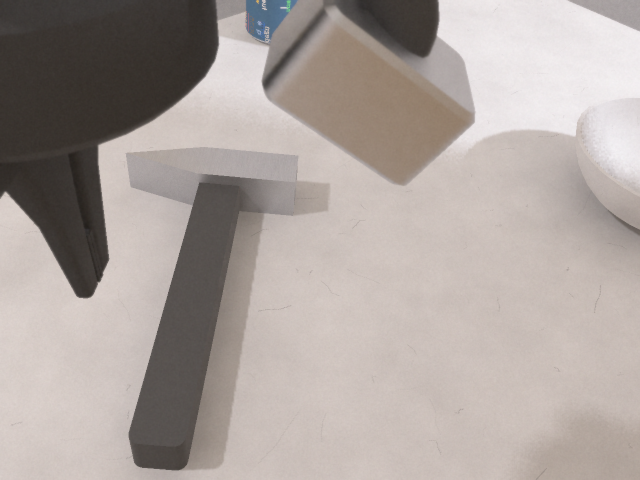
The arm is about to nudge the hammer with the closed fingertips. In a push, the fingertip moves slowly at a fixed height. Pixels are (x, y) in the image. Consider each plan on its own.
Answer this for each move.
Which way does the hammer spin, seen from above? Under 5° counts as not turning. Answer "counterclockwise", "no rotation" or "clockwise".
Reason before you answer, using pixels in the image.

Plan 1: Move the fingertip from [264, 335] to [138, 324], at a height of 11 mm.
Center of mass: [225, 190]
Looking along the push, its line passes 118 mm left of the center of mass.
Pushing on the left turns it clockwise.
Answer: clockwise

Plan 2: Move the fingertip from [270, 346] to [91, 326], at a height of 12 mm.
Center of mass: [225, 190]
Looking along the push, its line passes 125 mm left of the center of mass.
Pushing on the left turns it clockwise.
Answer: clockwise

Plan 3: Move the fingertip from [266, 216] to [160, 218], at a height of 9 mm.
Center of mass: [225, 190]
Looking along the push, its line passes 22 mm left of the center of mass.
Pushing on the left turns it clockwise.
Answer: clockwise

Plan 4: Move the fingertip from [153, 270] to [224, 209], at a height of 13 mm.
Center of mass: [225, 190]
Looking along the push, its line passes 10 mm right of the center of mass.
Pushing on the right turns it counterclockwise.
Answer: counterclockwise

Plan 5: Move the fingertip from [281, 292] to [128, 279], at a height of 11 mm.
Center of mass: [225, 190]
Looking along the push, its line passes 85 mm left of the center of mass.
Pushing on the left turns it clockwise.
Answer: clockwise
